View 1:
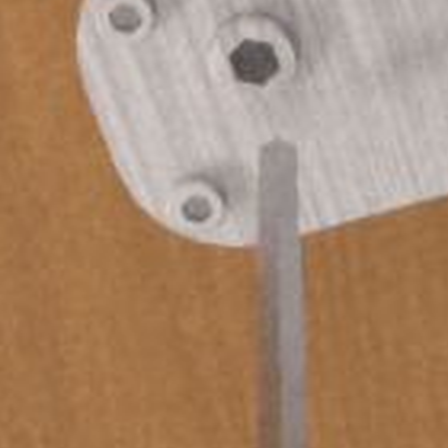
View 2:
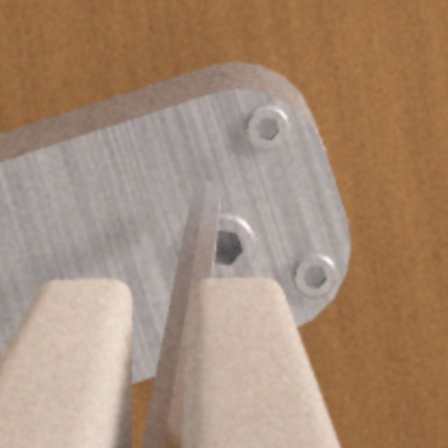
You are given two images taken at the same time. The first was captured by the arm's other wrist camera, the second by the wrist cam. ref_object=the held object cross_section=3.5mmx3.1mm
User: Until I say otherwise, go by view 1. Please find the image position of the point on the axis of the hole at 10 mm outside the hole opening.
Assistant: (249, 112)

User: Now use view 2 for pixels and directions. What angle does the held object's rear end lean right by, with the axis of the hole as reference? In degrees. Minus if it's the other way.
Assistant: -2.0

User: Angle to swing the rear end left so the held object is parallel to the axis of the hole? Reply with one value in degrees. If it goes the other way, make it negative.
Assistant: -2.0

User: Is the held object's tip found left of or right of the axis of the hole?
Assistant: Left

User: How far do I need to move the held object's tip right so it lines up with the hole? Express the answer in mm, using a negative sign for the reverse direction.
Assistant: 1.8

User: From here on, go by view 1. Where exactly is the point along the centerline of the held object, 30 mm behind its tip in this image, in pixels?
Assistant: (280, 357)

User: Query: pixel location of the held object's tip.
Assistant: (277, 156)

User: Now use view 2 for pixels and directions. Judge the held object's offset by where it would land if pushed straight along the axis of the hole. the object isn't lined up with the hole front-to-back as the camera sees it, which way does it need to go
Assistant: back, away from the camera

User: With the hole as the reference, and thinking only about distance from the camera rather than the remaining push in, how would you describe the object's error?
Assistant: Closer to the camera than the target

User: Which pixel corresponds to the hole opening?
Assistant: (224, 247)

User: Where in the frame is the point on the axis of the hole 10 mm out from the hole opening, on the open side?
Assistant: (225, 276)

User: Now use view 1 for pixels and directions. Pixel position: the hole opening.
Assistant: (254, 62)

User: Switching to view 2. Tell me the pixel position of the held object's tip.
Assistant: (207, 195)

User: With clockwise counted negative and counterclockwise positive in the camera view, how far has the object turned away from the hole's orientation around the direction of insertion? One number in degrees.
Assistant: -17.7°

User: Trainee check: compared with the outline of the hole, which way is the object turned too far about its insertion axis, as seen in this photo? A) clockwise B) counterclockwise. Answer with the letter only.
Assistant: A

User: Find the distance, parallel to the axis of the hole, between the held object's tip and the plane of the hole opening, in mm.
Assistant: 3.2 mm

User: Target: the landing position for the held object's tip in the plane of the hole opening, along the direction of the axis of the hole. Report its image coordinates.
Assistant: (207, 188)

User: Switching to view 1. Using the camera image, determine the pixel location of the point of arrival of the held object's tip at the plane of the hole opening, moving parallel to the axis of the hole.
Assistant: (279, 139)

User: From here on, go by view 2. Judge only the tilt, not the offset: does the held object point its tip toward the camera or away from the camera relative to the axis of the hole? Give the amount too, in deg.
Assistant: Away, 1.8°

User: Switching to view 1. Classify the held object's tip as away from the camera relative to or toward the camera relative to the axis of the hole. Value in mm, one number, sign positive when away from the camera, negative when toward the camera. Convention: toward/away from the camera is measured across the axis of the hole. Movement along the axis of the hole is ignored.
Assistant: 6.6
